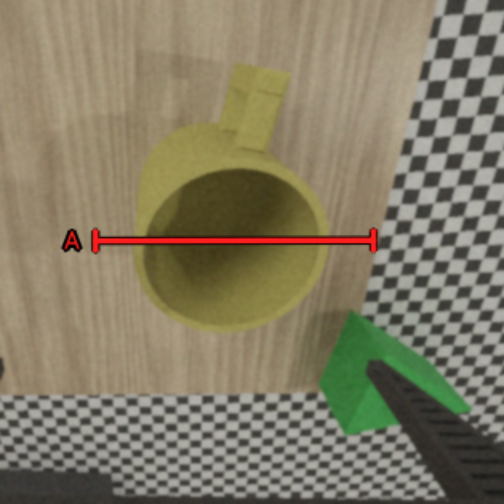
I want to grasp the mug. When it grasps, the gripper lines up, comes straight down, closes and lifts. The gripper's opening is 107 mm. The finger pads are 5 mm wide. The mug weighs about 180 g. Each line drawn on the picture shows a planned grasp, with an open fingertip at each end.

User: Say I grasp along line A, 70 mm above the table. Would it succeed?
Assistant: Yes.
